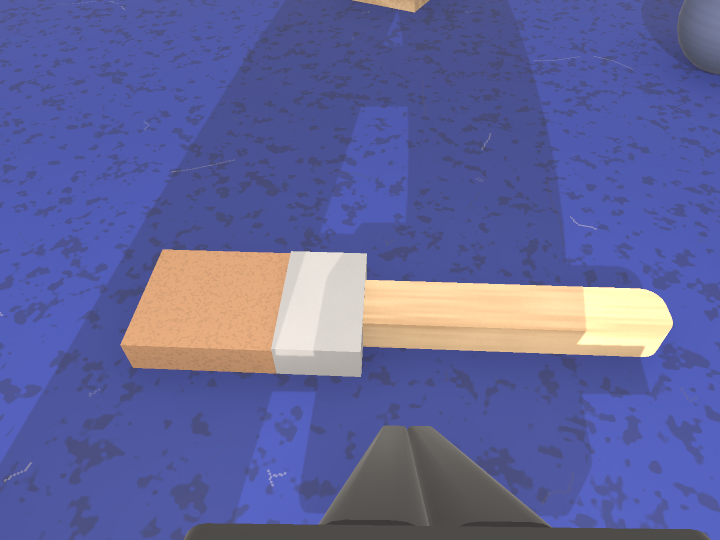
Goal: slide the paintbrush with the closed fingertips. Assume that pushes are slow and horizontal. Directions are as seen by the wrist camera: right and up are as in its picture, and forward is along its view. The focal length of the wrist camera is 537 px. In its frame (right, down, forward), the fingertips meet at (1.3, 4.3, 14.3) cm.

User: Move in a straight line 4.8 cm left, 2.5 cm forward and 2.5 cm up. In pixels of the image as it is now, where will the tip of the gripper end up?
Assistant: (246, 328)

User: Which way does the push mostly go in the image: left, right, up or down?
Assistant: left

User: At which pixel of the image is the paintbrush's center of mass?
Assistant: (357, 312)

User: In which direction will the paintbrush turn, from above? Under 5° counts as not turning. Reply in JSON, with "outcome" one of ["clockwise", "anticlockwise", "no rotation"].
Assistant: {"outcome": "clockwise"}

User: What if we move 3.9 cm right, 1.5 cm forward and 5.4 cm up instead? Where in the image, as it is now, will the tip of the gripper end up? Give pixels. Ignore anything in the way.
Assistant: (534, 232)

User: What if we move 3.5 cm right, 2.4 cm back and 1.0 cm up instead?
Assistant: (576, 421)
